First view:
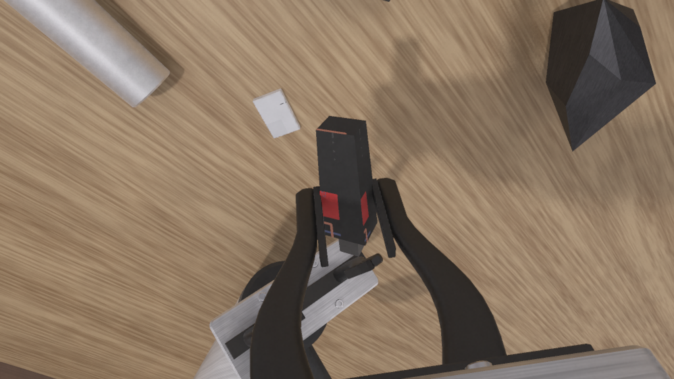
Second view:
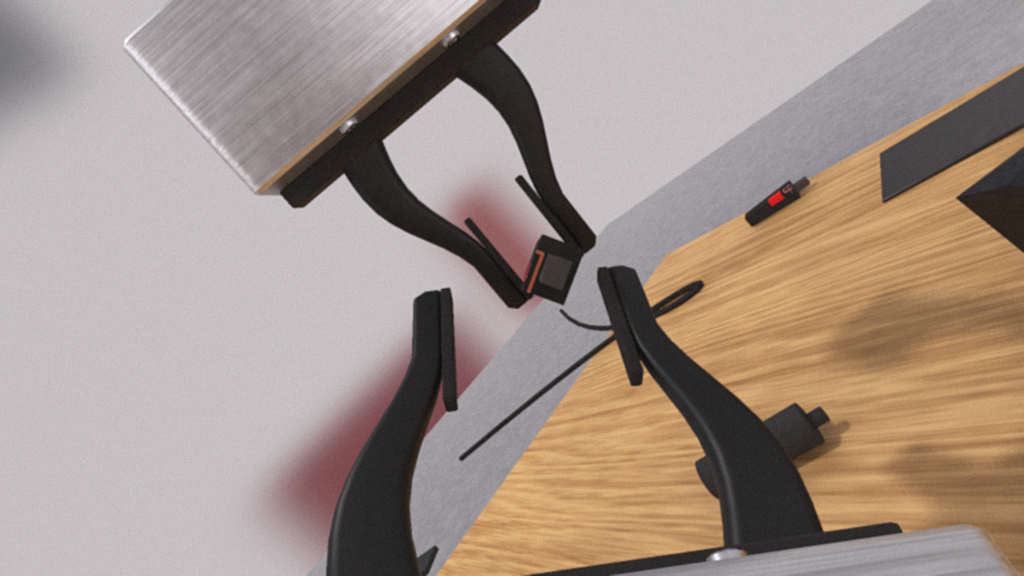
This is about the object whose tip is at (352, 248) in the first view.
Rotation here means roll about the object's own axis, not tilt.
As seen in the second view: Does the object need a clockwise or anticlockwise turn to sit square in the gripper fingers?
Clockwise
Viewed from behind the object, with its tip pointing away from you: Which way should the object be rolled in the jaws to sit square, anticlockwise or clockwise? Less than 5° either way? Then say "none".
Anticlockwise
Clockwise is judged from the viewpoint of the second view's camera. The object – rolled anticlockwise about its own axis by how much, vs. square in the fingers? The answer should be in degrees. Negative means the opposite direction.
+30
